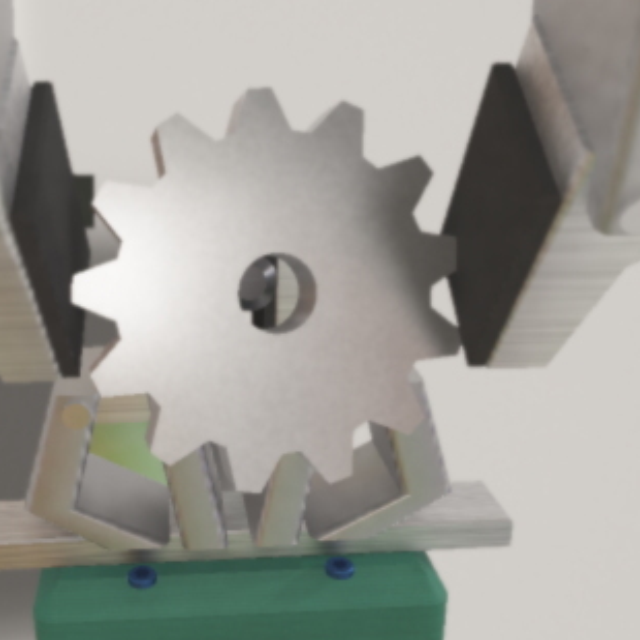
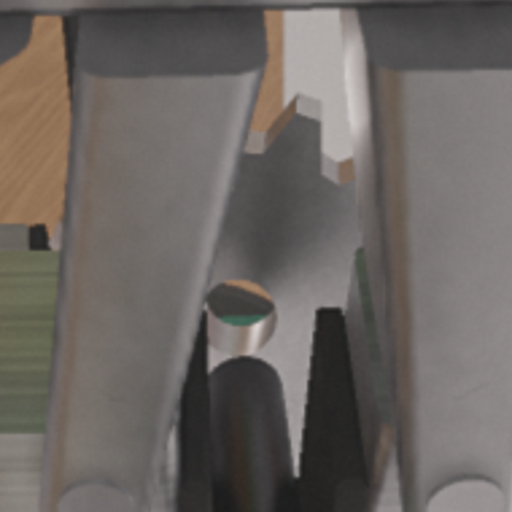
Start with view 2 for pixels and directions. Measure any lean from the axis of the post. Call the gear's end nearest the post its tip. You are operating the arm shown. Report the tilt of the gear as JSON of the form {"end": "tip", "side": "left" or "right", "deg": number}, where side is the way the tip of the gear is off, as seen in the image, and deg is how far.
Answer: {"end": "tip", "side": "left", "deg": 6}

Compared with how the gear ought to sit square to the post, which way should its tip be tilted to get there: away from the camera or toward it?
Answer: Away from the camera
